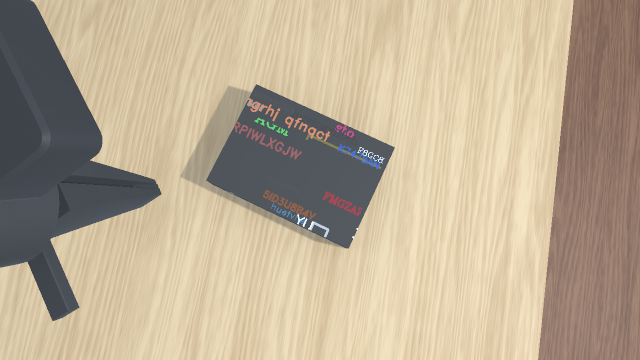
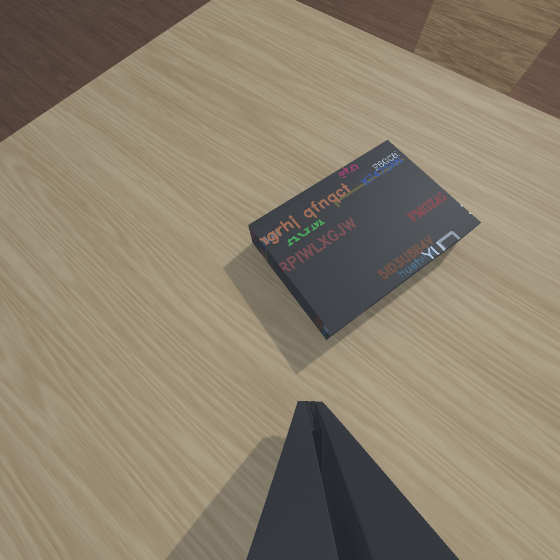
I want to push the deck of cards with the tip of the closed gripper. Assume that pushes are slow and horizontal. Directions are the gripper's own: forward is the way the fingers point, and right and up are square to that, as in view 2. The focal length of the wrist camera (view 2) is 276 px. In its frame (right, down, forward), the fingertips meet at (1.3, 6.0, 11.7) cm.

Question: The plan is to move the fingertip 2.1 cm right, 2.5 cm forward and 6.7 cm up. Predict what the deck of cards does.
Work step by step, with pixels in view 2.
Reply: The push goes from (309, 420) to (348, 264).
In view 2, it goes mostly up.
The center of mass is at (359, 233). Projected to the push's height, it's at (361, 228).
The push's line passes through the center of mass.
Pushing up, through the center of mass, slides it with almost no turn.
Answer: It slides along with almost no turn.

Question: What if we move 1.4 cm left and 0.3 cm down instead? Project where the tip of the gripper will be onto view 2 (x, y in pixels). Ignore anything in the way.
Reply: (277, 426)
